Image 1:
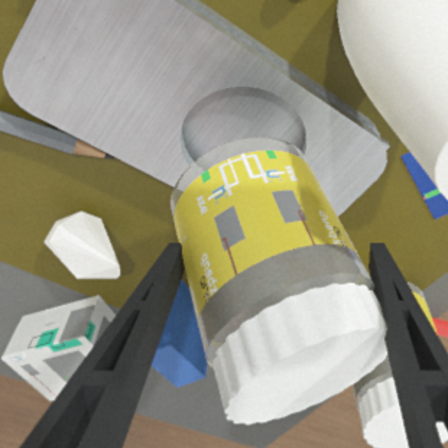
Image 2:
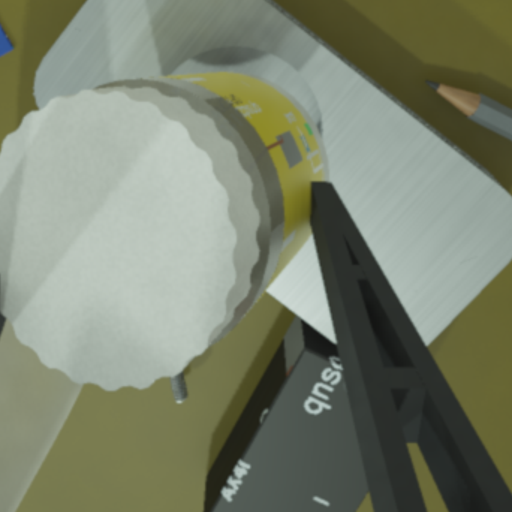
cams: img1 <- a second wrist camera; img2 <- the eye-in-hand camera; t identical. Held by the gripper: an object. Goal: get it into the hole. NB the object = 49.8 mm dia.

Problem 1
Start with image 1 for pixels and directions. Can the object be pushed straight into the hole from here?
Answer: No. Swing the object's rear end 18.9° to the left and 10.2° nearer to the camera, pivoting on its leading end. Then push it straight in.
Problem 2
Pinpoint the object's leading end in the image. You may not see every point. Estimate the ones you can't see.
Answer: (241, 185)
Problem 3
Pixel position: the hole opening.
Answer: (244, 143)
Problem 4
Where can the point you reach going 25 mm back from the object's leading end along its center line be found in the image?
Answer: (263, 243)
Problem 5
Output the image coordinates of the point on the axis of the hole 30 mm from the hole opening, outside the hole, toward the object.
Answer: (241, 190)
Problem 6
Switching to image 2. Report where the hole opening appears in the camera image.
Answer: (235, 131)
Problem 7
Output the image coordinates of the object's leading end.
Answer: (233, 169)
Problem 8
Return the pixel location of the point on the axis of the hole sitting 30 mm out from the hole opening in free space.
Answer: (233, 170)
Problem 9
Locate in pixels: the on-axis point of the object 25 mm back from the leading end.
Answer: (196, 187)
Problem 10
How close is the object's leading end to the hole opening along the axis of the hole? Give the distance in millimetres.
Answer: 28.0 mm
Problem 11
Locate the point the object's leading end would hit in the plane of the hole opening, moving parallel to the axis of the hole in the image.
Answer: (235, 132)
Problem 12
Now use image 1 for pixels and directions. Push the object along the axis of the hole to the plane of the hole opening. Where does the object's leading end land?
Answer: (243, 142)
